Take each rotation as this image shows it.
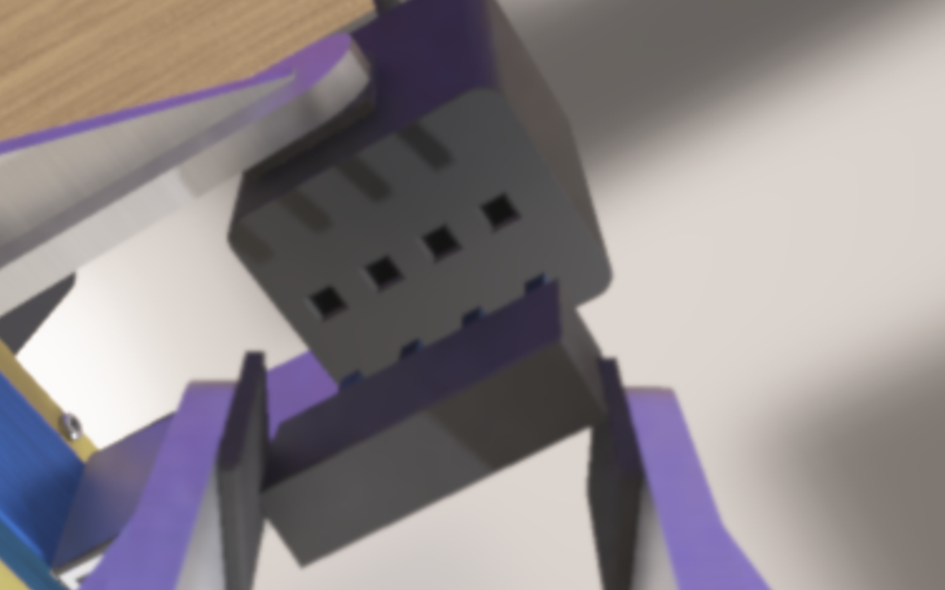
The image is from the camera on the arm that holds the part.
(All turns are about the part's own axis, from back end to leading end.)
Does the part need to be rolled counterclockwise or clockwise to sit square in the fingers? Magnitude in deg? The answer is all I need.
clockwise, 32°
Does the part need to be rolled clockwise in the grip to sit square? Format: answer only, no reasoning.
yes
